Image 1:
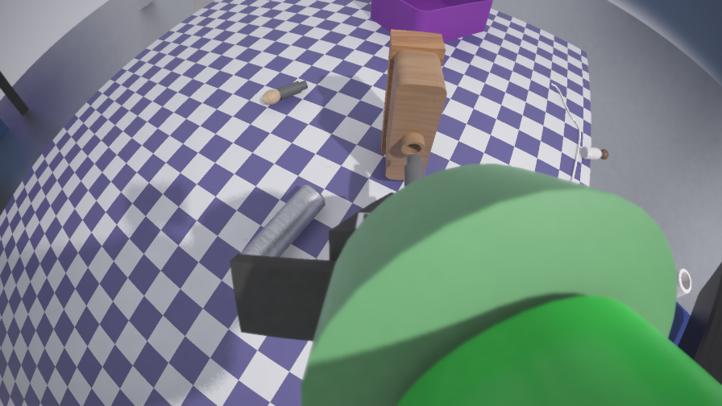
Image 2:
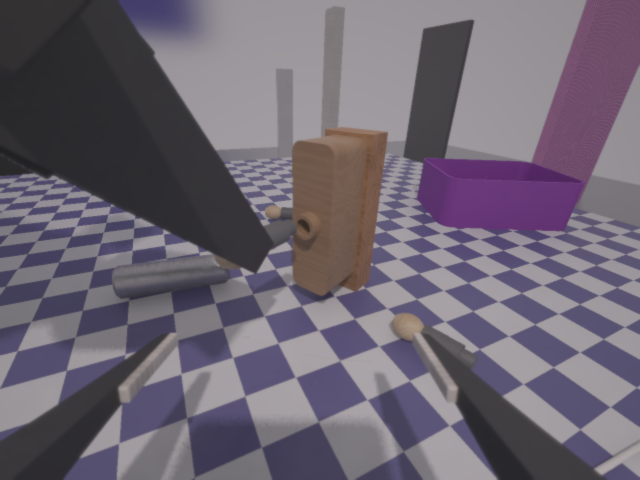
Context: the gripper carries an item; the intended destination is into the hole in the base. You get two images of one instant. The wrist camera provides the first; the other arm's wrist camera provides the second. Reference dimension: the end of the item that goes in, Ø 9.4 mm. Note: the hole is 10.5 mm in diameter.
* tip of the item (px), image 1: (414, 158)
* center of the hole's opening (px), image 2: (303, 227)
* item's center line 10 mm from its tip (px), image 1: (414, 171)
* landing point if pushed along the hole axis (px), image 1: (413, 145)
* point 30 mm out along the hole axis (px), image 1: (415, 187)
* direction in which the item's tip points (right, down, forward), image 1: [0.04, -0.87, 0.49]
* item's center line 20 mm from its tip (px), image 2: (266, 238)
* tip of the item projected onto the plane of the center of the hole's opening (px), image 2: (302, 222)
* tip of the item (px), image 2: (291, 227)
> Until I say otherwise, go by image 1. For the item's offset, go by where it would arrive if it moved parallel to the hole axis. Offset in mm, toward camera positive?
4 mm
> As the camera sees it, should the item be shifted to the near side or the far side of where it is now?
the far side
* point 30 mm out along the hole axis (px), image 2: (267, 244)
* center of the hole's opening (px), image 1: (413, 149)
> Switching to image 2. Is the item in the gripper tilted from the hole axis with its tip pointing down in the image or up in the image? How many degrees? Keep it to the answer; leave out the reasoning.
0°
